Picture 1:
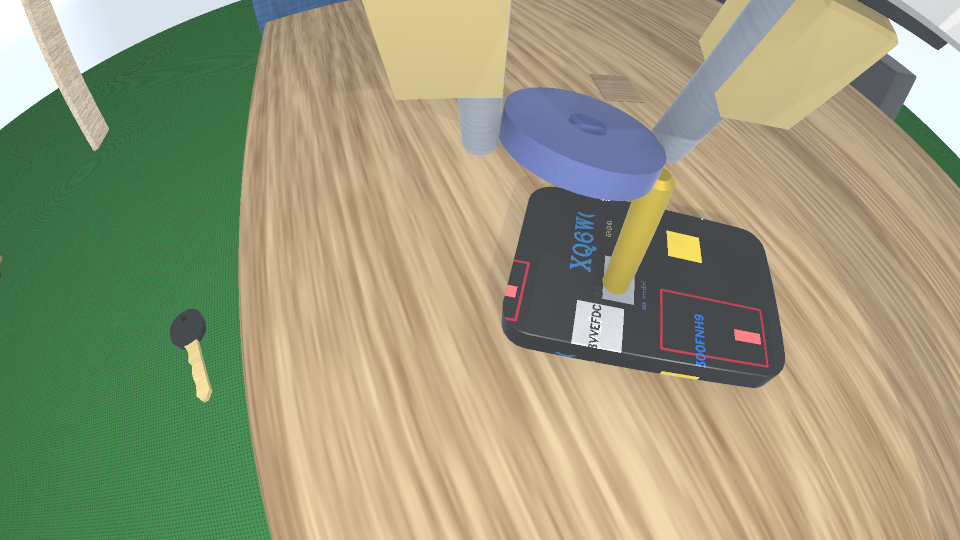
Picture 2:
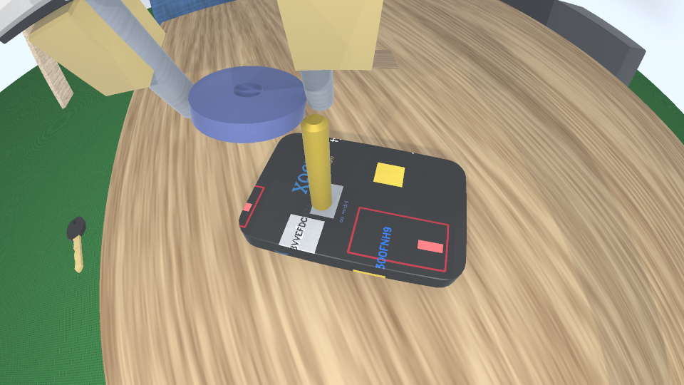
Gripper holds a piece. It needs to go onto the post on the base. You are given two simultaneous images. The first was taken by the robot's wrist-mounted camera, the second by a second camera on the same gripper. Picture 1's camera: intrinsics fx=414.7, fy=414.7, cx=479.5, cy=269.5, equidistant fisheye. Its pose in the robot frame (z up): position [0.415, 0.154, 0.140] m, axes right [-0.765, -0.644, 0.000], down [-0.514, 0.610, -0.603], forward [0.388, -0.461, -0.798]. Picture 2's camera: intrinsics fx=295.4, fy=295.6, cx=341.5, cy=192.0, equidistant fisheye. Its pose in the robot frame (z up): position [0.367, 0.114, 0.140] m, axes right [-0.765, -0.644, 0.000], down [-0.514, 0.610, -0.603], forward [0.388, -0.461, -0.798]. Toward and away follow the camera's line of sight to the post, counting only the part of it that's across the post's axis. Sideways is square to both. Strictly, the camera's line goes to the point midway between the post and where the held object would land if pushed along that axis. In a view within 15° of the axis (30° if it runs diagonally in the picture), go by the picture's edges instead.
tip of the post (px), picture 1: (660, 173)
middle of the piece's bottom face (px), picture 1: (578, 149)
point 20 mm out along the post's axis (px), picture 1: (680, 116)
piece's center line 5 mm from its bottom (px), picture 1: (584, 133)
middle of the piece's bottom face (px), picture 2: (247, 107)
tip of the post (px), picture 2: (314, 119)
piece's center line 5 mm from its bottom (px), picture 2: (247, 96)
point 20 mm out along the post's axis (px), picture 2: (310, 74)
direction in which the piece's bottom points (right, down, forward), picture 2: [-0.18, 0.67, 0.72]
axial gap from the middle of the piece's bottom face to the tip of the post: 5.7 mm
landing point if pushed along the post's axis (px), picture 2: (250, 119)
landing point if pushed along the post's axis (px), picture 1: (575, 165)
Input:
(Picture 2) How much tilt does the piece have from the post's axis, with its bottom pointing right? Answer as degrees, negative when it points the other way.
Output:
-12
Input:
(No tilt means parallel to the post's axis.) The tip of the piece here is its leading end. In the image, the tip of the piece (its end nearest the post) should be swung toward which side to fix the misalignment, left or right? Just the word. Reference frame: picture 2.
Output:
right
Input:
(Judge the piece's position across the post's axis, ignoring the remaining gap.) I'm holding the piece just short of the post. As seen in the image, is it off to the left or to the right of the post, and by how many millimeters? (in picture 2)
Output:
To the left, 24.5 mm
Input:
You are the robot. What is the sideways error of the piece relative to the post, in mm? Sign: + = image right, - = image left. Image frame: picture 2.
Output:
-24.5 mm
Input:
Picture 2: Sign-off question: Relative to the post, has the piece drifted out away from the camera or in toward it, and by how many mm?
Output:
Out away from the camera, 7.9 mm
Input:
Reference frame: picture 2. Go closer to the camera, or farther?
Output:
Closer.
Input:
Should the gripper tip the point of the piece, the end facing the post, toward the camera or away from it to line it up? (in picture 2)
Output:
Away from it
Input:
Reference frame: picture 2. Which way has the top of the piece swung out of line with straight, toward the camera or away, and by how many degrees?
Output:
Away from the camera, 3°
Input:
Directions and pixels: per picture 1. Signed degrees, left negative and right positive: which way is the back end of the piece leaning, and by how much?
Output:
+7°
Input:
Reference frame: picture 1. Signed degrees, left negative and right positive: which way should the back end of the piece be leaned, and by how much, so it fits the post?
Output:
-7°
